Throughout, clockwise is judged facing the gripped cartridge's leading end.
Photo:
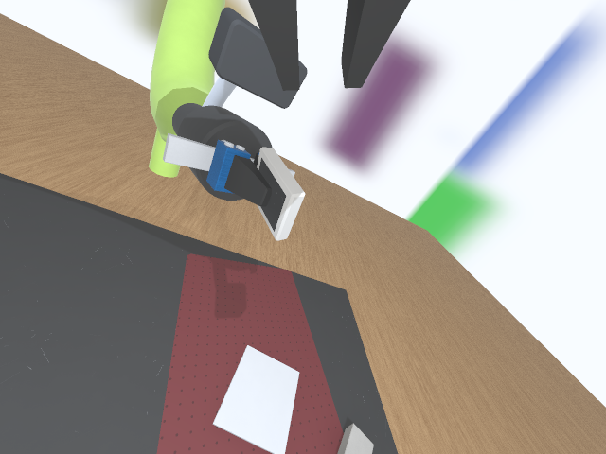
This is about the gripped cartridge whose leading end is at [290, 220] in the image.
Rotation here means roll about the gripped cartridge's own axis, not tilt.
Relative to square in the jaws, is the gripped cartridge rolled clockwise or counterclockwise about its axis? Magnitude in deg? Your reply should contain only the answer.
18° counterclockwise
